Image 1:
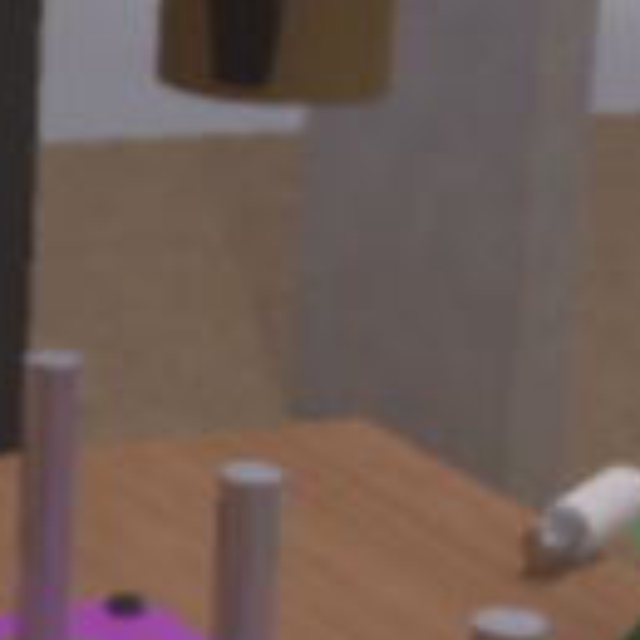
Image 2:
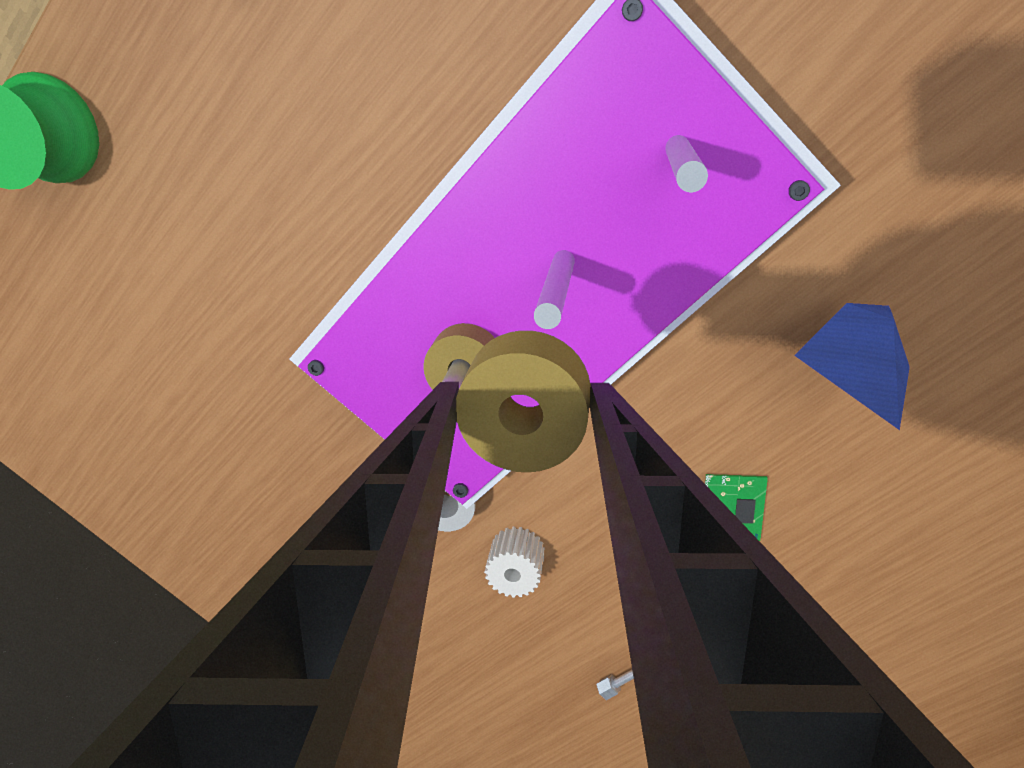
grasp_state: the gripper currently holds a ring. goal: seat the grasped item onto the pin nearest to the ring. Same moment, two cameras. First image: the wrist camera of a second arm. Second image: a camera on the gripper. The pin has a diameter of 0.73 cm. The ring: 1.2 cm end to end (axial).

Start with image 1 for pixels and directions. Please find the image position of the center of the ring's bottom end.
(272, 84)

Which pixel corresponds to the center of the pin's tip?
(251, 472)

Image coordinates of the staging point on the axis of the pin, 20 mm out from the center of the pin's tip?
(261, 301)

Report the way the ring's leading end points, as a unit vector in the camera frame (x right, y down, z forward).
[-0.05, 0.98, 0.20]

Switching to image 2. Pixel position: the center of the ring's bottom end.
(528, 387)

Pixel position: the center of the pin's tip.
(547, 316)

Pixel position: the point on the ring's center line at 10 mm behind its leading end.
(522, 409)

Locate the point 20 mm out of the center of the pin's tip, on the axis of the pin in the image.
(539, 344)

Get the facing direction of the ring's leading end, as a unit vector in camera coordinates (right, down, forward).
[0.14, -0.42, 0.90]

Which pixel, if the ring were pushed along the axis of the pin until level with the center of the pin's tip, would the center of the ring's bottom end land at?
(549, 316)

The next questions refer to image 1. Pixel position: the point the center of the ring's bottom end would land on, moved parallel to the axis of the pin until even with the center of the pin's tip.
(250, 474)
